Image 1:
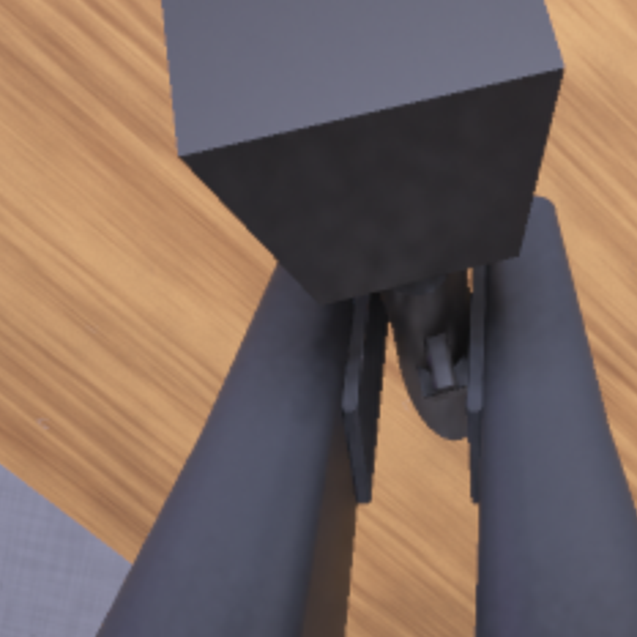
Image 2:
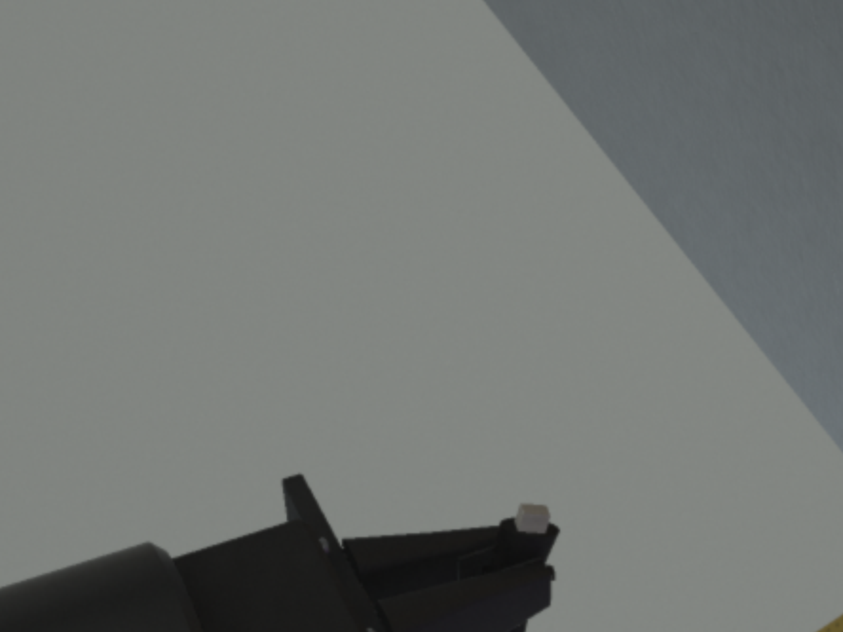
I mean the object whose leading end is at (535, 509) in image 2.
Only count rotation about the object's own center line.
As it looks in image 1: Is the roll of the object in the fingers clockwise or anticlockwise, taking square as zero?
anticlockwise
